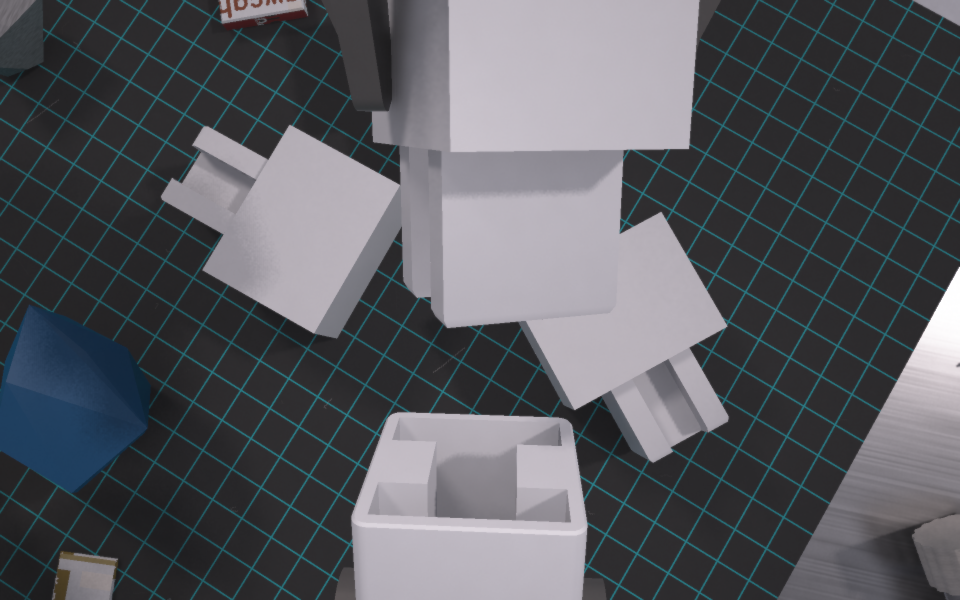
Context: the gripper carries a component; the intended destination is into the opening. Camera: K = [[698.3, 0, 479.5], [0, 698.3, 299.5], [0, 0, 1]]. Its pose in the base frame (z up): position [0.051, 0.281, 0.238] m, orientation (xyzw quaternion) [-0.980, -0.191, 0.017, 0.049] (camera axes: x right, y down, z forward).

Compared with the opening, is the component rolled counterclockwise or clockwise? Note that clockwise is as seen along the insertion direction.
Counterclockwise
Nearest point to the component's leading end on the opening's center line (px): (475, 333)
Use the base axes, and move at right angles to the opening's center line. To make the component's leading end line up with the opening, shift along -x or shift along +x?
-x
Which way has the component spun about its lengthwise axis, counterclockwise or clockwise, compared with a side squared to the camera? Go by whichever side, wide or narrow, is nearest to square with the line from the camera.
Counterclockwise
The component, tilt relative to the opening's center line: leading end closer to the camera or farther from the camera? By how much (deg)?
4.7° closer
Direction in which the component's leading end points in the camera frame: [0.00, 0.97, 0.24]
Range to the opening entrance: 10.9 cm
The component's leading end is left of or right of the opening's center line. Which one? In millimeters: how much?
4 mm right
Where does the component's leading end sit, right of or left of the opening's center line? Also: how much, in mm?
4 mm right
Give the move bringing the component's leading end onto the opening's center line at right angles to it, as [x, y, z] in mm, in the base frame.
[-1.4, -7.1, 13.4]
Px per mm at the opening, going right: 6.6
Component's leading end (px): (501, 300)
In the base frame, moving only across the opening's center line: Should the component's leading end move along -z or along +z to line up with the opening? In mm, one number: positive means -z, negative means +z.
-13
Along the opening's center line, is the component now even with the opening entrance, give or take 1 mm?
No
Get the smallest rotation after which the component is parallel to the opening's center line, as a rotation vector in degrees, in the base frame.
[4, 2, -1]
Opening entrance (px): (474, 463)
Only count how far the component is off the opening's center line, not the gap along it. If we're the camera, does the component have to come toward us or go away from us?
toward us
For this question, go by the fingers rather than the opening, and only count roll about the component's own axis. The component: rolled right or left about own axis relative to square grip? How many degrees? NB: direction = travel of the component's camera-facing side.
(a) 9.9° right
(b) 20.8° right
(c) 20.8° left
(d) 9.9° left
b
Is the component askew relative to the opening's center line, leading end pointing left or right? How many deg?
0.8° right
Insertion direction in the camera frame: [-0.01, 0.95, 0.32]
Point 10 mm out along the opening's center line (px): (475, 403)
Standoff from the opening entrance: 21 mm
